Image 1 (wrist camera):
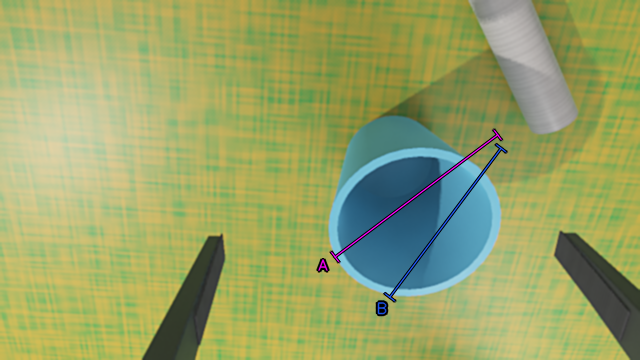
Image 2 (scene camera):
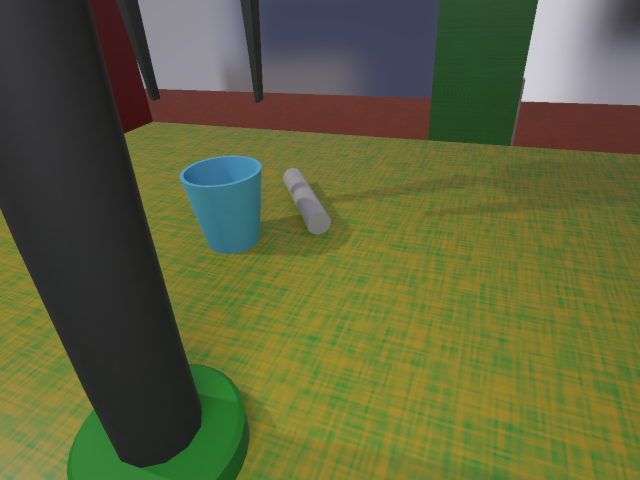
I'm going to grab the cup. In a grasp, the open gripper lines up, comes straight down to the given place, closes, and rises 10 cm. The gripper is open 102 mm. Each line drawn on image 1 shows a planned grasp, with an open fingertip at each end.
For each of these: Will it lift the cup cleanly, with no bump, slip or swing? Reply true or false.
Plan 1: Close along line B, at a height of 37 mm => false
